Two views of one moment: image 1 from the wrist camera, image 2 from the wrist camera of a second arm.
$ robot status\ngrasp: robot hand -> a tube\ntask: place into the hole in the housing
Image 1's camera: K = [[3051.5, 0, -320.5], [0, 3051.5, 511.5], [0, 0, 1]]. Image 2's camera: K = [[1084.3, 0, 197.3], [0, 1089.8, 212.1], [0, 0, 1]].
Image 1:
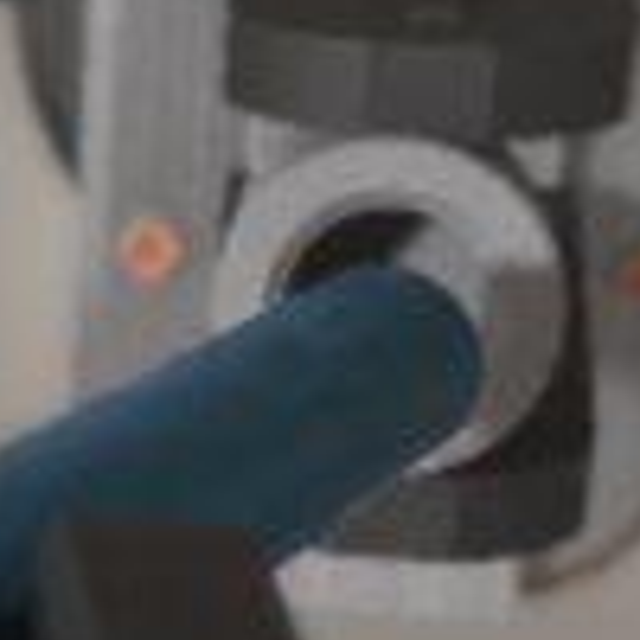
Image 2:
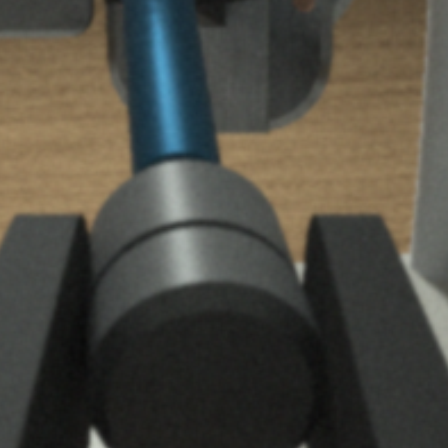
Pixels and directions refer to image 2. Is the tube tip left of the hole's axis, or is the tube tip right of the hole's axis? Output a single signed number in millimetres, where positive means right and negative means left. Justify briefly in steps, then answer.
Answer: Leading end at [178, 189], hole at [185, 250]
Gap along the axis ≈ 13.4 mm
Pushed straight in, it lands at [188, 248]
Its miss has a component of 3.7 px right
Scale that way ≈ 11.0 px/mm
Offset = 3.7 / 11.0 = 0.3 mm
So: +0.3
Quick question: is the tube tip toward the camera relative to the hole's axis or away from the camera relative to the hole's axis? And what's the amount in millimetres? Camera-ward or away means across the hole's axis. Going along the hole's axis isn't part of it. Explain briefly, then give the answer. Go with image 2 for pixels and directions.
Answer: Leading end at [178, 189], hole at [185, 250]
Gap along the axis ≈ 13.4 mm
Pushed straight in, it lands at [188, 248]
Its miss has a component of 1.4 px toward the camera
Scale that way ≈ 9.87 px/mm
Offset = 1.4 / 9.87 = 0.1 mm
So: Toward, 0.1 mm
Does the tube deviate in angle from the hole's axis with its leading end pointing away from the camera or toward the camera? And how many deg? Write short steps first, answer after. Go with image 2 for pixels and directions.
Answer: Leading end at [178, 189]
30 mm back along its center line: [162, 40]
If it were straight, that would be at [162, 95]
The difference has a component of 56.9 px toward the camera
At about 7.73 px/mm, that's 56.9 / 7.73 = 7.4 mm
Its rear end leans asin(7.4 / 30) = 14° that way, so its leading end points away from the camera
So: Away, 14 degrees
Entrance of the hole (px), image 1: [386, 310]
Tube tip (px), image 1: [381, 364]
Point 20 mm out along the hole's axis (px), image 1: [386, 384]
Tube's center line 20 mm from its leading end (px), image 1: [258, 441]
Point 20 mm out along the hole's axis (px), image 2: [171, 166]
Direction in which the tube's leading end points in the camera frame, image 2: [0.08, 0.63, -0.77]
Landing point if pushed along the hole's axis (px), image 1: [382, 316]
